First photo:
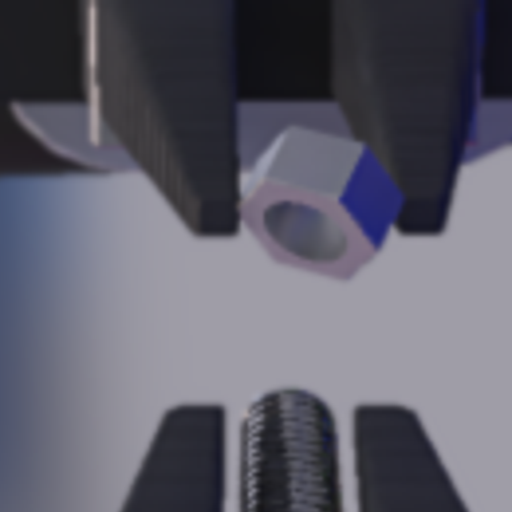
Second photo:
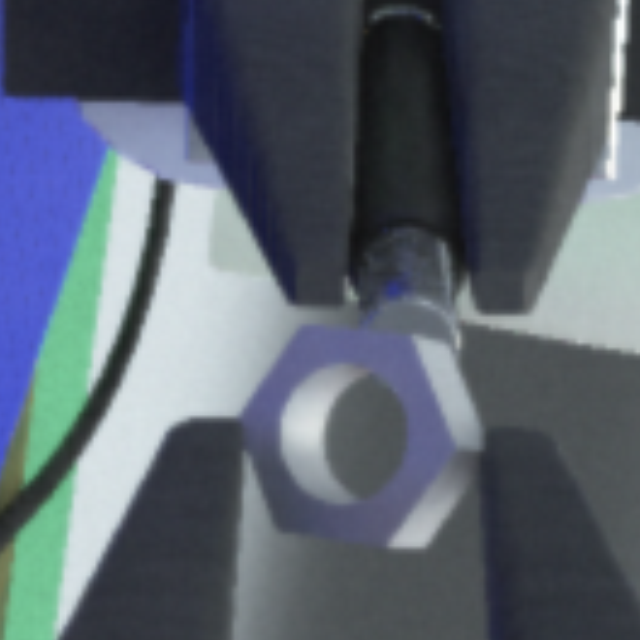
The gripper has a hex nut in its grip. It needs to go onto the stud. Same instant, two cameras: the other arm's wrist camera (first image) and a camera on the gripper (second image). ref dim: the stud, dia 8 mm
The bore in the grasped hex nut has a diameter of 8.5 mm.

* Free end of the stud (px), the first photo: [288, 426]
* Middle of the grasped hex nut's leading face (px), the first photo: [305, 232]
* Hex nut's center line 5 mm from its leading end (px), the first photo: [324, 192]
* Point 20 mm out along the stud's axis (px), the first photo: [284, 298]
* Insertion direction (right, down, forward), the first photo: [0.00, 0.44, -0.90]
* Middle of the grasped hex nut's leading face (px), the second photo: [383, 438]
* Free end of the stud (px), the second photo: [408, 347]
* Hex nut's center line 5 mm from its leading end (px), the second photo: [354, 434]
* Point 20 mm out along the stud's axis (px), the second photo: [411, 454]
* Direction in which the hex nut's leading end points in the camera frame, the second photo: [0.40, 0.18, 0.90]
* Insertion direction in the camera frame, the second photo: [0.04, -0.25, 0.97]
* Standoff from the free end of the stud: 25.9 mm
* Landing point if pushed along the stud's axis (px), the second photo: [384, 301]
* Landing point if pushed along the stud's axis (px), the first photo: [313, 388]

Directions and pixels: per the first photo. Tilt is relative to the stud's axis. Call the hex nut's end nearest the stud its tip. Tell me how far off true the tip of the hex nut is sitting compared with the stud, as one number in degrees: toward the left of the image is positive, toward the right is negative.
23°

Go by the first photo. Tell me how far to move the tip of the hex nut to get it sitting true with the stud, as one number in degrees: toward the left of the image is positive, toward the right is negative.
-23°

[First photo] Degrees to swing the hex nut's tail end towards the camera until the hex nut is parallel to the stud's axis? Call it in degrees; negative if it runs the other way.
-24

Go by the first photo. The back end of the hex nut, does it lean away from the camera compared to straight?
No

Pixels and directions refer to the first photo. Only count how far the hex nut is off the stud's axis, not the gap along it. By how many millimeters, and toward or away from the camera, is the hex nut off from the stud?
3.5 mm toward the camera.

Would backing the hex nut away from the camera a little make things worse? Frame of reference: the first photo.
No

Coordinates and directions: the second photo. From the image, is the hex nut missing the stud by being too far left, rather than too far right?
Yes

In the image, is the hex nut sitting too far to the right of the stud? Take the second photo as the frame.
No

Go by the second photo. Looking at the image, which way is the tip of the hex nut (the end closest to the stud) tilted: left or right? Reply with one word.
right

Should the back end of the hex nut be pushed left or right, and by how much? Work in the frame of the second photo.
Right, 21°
